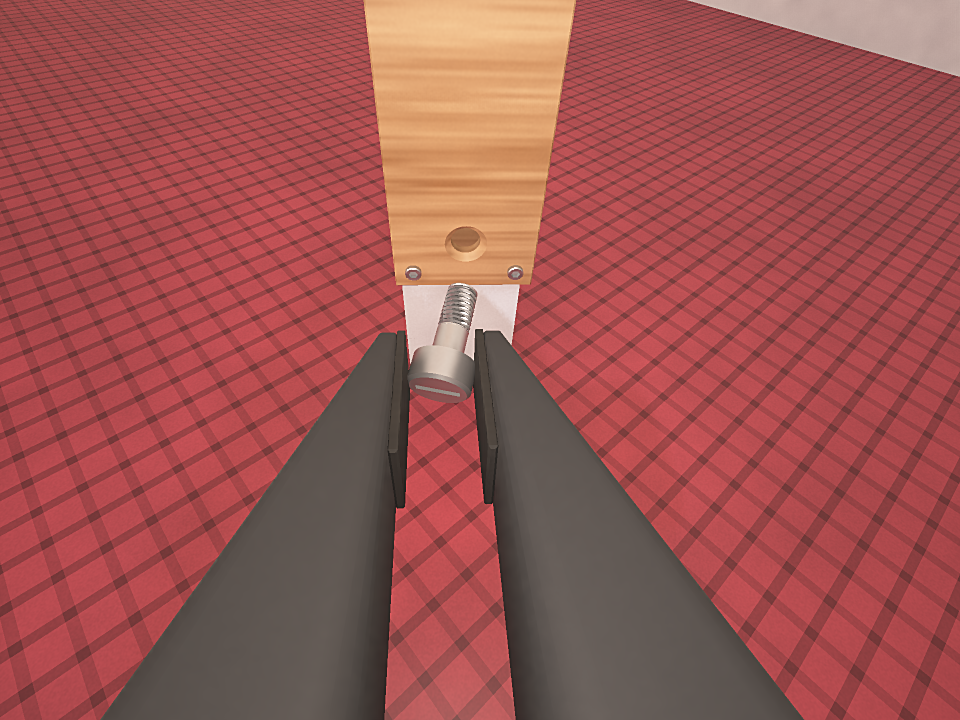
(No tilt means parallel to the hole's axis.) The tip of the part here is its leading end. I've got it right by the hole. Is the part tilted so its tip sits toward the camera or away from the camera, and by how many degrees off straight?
Tip toward the camera, 14°

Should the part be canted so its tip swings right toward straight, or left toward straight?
Left

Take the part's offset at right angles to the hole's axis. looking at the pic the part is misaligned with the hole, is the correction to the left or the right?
to the right

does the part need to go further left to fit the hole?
no
